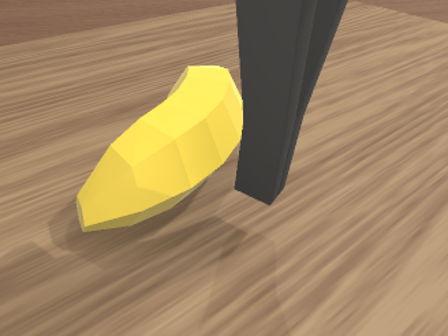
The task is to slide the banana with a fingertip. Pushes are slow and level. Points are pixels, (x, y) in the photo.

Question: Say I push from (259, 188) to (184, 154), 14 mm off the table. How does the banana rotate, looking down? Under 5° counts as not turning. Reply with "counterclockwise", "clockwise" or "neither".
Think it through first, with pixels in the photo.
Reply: In the photo, it goes mostly left.
The center of mass is at (185, 128).
The push's line passes below the center of mass.
Pushing left, below the center of mass, turns it clockwise.
Answer: clockwise
